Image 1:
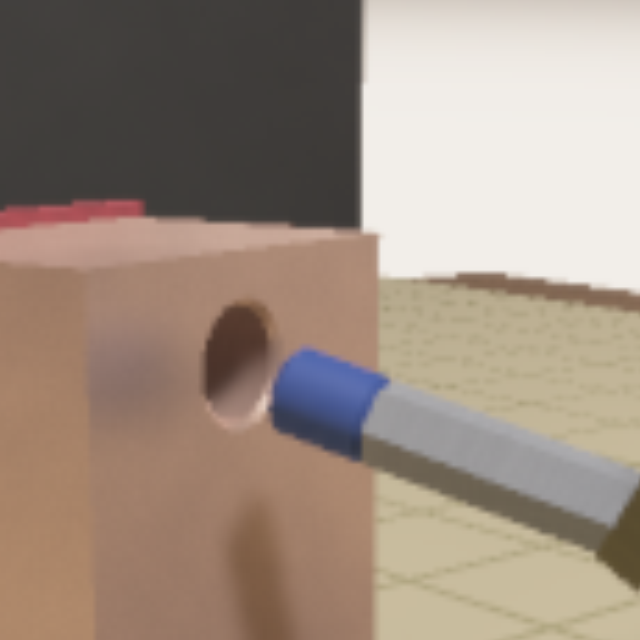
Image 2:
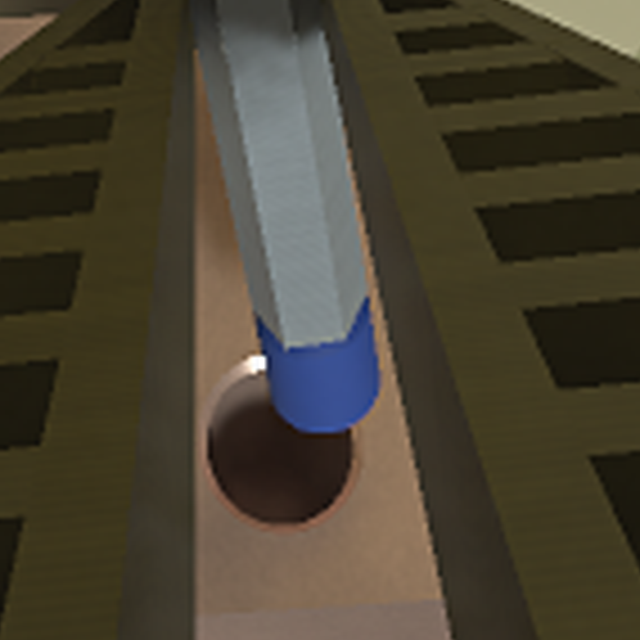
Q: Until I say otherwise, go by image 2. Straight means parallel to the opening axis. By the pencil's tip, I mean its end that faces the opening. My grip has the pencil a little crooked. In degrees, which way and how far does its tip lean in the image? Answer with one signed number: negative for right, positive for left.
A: -13°
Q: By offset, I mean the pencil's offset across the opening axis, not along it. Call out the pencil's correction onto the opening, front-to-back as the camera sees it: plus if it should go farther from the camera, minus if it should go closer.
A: -2 mm
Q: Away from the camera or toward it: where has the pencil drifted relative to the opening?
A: Away from it
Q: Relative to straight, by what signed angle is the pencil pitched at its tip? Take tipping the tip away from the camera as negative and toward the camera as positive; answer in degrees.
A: +12°
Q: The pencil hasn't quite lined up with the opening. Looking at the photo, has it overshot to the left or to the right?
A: It has overshot to the right.
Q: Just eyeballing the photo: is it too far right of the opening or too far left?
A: It's too far right.
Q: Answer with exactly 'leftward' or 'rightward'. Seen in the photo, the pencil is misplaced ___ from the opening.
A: rightward
